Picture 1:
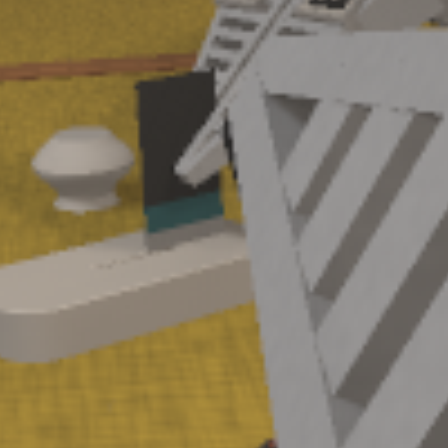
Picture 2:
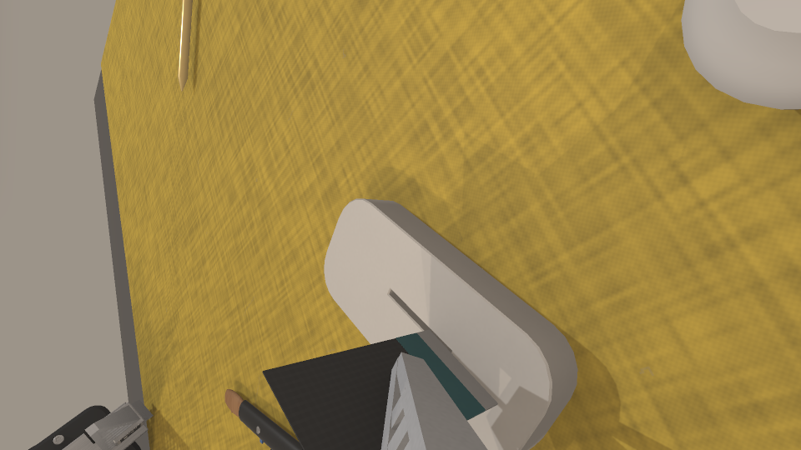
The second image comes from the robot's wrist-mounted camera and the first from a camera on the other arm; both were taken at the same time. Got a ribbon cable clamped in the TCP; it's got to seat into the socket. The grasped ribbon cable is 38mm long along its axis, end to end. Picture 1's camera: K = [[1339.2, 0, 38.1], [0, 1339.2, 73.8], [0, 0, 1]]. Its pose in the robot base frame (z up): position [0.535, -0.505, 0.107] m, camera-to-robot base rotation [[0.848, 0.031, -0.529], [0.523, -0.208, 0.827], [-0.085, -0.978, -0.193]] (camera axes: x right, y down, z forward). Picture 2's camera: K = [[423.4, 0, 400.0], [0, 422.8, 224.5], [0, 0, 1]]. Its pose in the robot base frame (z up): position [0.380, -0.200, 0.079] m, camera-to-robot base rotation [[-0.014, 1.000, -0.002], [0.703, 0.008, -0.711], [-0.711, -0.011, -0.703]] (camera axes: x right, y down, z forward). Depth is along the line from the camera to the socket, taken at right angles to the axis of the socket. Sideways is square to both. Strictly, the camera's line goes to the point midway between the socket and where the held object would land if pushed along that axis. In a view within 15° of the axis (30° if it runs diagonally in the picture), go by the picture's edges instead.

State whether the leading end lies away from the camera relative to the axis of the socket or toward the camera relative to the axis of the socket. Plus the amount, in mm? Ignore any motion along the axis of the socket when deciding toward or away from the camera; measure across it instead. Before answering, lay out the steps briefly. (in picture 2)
Picture 2: leading end at [460, 364], socket at [417, 320]
Picture 1: leading end at [186, 242], socket at [134, 257]
Let g be the gap along the axis, d the offset away from picture 2's camera, and s the offset downward in picture 2
s ≈ 10.9 mm
In picture 2 it looks -6.6 mm out along the axis: 0.7 g + 0.71 d - 0.06 s = -6.6
In picture 1 it looks 2.6 mm out along the axis: 0.94 g - 0.33 d - 0.04 s = 2.6
Solving: g = 0.2 mm, d = -8.6 mm
Answer: Toward, 8.6 mm

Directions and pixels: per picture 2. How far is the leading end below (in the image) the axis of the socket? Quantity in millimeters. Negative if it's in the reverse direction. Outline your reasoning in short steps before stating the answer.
Leading end at [460, 364], socket at [417, 320]
Gap along the axis ≈ 0.1 mm
Pushed straight in, it lands at [461, 364]
Its miss has a component of 54.1 px down in the image
Scale that way ≈ 4.97 px/mm
Offset = 54.1 / 4.97 = 10.9 mm
Answer: +10.9

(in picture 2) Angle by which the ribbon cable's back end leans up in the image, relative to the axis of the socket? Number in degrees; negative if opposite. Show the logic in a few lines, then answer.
Leading end at [460, 364]
30 mm back along its center line: [337, 409]
If it were straight, that would be at [337, 409]
The difference has a component of 0.0 px up in the image
At about 7.16 px/mm, that's 0.0 / 7.16 = 0.0 mm
Its back end leans asin(0.0 / 30) = 0° that way
Answer: 0

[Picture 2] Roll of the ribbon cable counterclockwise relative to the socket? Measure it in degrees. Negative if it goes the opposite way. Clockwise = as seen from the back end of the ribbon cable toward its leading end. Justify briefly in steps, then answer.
Across its leading end, its midline runs from [430, 331] to [495, 402]
Matched to the socket, that would run from [429, 332] to [496, 401]
So it's rolled about 2° clockwise
Answer: -2
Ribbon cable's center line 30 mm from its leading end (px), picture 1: [177, 110]
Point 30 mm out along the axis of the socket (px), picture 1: [124, 122]
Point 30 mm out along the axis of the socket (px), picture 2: [296, 346]
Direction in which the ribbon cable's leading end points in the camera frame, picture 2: [0.71, 0.01, 0.70]
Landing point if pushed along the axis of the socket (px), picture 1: [186, 242]
